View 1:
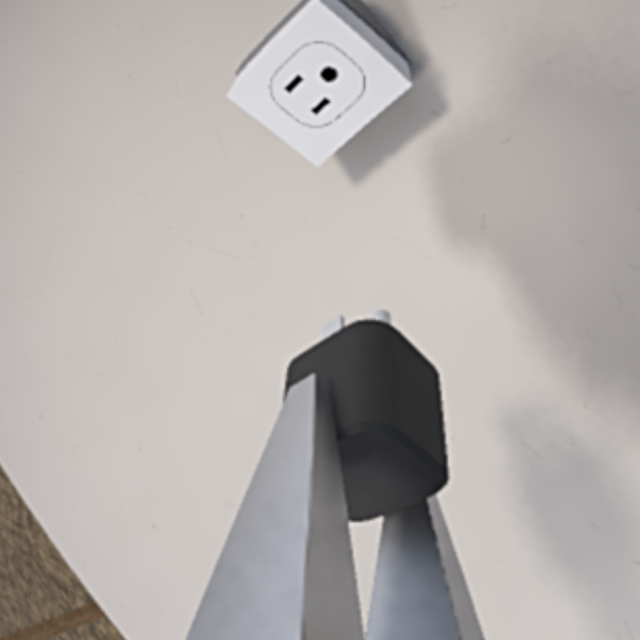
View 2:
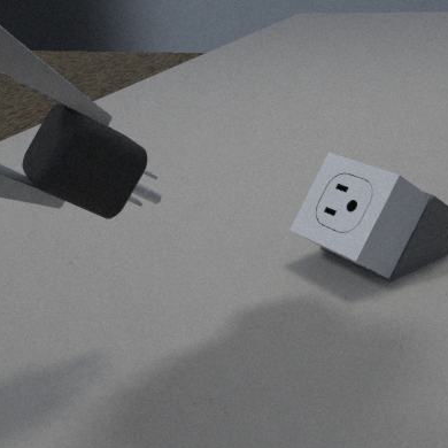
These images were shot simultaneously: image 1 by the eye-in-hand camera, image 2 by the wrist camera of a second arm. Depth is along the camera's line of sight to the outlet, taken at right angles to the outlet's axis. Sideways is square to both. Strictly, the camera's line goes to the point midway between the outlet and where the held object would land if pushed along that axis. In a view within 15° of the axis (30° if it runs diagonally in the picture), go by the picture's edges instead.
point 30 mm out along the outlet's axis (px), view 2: [304, 178]
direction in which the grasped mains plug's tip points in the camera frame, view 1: [0.02, -0.81, 0.59]
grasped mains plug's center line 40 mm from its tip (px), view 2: [69, 153]
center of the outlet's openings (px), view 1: [317, 85]
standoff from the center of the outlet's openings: 0.0897 m
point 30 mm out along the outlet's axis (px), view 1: [310, 115]
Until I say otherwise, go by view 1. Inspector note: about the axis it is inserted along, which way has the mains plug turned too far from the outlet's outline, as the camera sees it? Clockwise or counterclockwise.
clockwise
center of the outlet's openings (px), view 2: [343, 202]
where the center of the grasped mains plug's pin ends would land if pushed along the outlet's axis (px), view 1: [365, 170]
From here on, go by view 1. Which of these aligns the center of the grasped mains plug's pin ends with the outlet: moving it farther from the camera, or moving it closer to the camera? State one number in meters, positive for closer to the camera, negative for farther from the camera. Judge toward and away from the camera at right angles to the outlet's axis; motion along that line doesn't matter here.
+0.0334
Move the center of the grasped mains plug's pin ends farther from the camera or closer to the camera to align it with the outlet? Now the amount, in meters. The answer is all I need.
closer, 0.0334 m
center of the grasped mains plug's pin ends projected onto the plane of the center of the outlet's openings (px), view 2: [291, 261]
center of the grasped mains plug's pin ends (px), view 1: [364, 325]
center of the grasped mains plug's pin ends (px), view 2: [152, 193]
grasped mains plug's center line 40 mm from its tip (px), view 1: [363, 447]
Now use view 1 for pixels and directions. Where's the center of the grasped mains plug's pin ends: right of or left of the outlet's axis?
right
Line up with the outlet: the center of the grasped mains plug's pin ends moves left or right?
left
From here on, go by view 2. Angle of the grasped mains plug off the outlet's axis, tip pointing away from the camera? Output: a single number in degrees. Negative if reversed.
0.0
